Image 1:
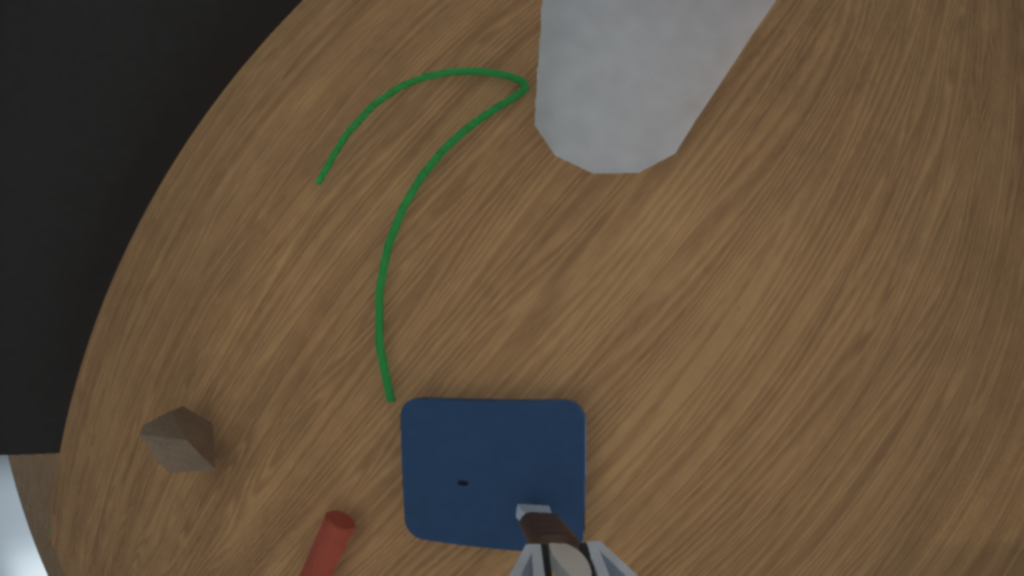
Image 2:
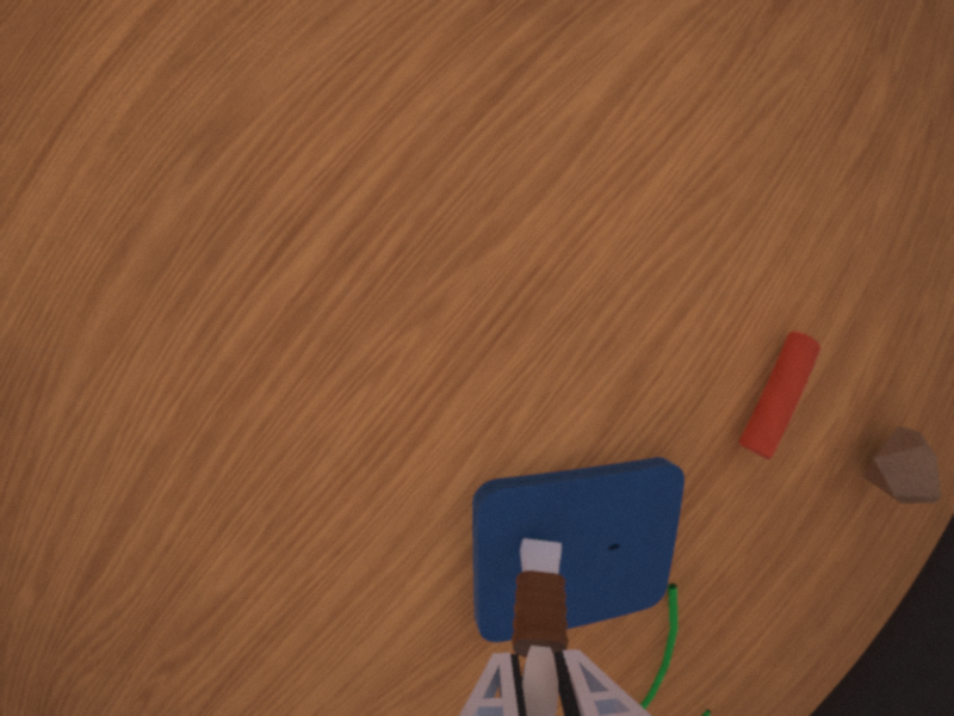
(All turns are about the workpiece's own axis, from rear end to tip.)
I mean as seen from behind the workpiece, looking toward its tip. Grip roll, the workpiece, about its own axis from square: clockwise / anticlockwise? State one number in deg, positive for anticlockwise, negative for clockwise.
-6
